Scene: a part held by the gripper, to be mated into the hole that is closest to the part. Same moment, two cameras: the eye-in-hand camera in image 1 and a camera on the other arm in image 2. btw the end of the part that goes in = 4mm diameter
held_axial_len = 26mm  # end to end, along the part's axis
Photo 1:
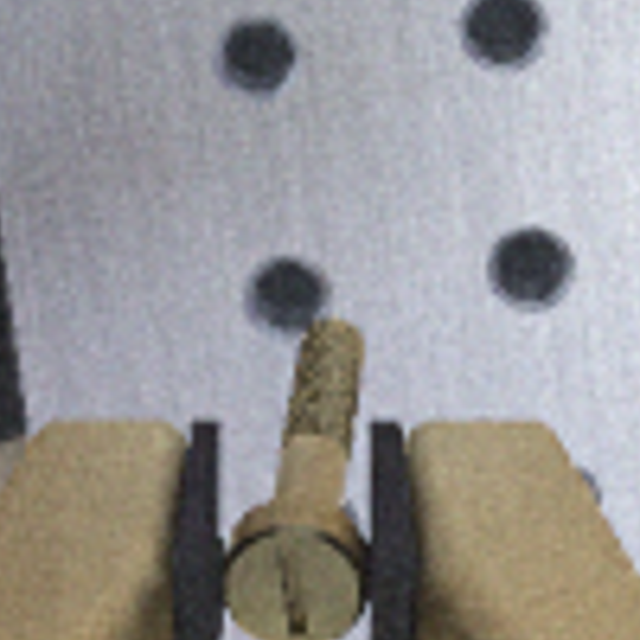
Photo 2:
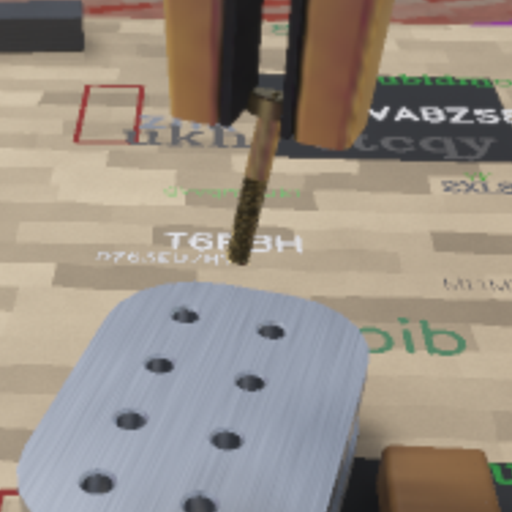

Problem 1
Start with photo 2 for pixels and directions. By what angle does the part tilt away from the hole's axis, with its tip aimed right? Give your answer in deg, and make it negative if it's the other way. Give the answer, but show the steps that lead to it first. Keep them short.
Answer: Tip at (236, 260)
20 mm back along its center line: (266, 135)
If it were straight, that would be at (244, 141)
The difference has a component of 21.7 px right
At about 6.8 px/mm, that's 21.7 / 6.8 = 3.2 mm
Its rear end leans asin(3.2 / 20) = 9° that way, so its tip points left
So: -9
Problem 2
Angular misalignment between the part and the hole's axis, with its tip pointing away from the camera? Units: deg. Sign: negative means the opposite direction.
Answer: -11
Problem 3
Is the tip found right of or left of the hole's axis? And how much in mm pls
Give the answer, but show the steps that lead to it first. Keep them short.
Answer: Tip at (236, 260), hole at (251, 380)
Gap along the axis ≈ 24.7 mm
Pushed straight in, it lands at (229, 387)
Its miss has a component of 21.4 px left
Scale that way ≈ 5.87 px/mm
Offset = 21.4 / 5.87 = 3.6 mm
So: Left, 3.6 mm
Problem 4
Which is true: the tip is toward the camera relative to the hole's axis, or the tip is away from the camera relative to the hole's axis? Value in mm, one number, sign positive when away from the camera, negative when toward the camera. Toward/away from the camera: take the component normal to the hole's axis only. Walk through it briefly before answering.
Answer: Photo 2: tip at (236, 260), hole at (251, 380)
Photo 1: tip at (332, 345), hole at (288, 298)
Let g be the gap along the axis, d the offset away from photo 2's camera, and s the offset to the right in photo 2
s ≈ -3.6 mm
In photo 2 it looks 18.5 mm out along the axis: 0.81 g + 0.59 d + 0.01 s = 18.5
In photo 1 it looks 2.7 mm out along the axis: 0.24 g + 0.92 d + 0.32 s = 2.7
Solving: g = 24.5 mm, d = -2.2 mm
So: -2.2
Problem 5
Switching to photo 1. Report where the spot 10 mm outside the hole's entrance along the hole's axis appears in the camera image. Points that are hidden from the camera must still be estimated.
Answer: (287, 337)
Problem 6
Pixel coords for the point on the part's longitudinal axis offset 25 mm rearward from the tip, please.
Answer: (294, 581)
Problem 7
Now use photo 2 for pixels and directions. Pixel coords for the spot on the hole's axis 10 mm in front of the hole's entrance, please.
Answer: (254, 331)
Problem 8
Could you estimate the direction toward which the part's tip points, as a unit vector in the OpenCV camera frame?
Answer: [-0.18, 0.87, 0.46]
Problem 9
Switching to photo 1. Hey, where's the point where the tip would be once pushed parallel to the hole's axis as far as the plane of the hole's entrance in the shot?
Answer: (328, 248)
